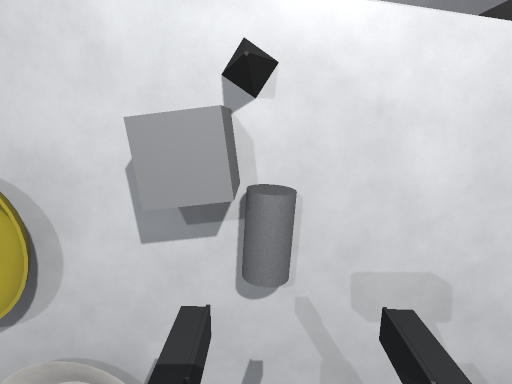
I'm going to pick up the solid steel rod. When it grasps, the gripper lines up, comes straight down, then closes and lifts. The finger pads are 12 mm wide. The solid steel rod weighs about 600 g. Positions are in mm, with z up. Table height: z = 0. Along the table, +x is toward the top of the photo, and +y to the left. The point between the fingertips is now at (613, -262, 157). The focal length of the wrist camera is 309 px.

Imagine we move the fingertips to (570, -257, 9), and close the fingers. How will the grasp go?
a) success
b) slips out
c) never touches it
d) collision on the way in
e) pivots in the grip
a

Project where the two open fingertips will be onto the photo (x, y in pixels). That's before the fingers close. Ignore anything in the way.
(235, 253) and (301, 253)

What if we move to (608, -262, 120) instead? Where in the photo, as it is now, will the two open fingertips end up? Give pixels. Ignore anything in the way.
(225, 276) and (347, 278)

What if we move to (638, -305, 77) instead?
(310, 191) and (408, 192)

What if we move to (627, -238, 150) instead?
(141, 269) and (302, 271)

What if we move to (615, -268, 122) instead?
(238, 264) and (364, 265)
